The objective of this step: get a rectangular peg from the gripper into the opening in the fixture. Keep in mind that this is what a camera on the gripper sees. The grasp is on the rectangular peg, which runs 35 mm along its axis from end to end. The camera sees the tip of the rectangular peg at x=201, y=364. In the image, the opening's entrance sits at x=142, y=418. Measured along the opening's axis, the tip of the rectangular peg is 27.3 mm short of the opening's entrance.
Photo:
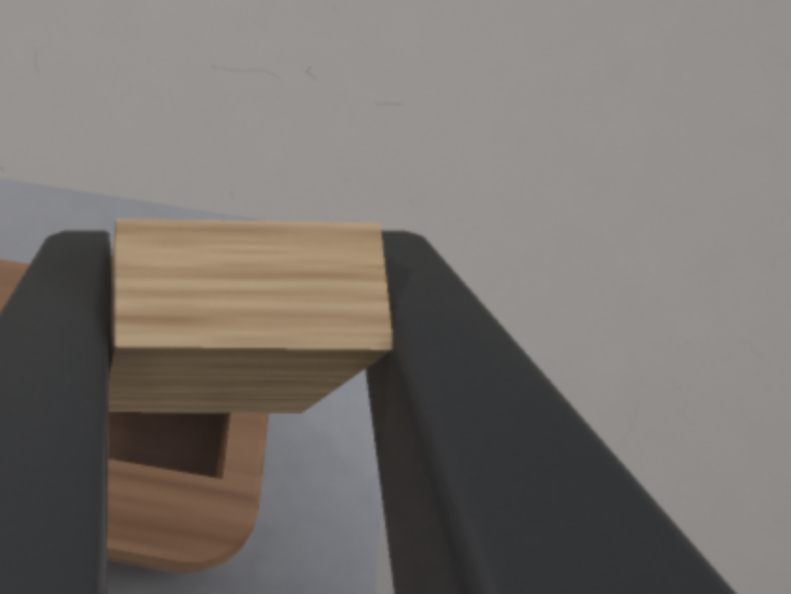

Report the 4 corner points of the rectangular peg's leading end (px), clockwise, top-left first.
x=103, y=316, x=295, y=319, x=301, y=413, x=102, y=411

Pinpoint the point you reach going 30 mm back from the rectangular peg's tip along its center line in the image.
x=242, y=298

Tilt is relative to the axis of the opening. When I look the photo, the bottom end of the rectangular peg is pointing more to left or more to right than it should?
left

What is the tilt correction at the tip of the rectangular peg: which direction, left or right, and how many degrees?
Right, 3°

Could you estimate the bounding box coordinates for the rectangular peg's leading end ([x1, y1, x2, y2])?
[102, 316, 301, 413]

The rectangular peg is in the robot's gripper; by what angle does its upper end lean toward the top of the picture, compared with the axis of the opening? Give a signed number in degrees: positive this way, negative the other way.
-1

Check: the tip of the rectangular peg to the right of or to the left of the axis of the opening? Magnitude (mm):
right, 6 mm

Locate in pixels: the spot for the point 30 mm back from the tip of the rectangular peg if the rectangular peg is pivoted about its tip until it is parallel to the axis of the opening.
x=222, y=294

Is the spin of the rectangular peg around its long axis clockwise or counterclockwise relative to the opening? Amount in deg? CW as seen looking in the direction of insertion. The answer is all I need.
counterclockwise, 10°

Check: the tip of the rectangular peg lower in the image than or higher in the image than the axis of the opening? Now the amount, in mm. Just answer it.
higher, 2 mm

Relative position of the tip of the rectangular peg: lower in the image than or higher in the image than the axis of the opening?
higher
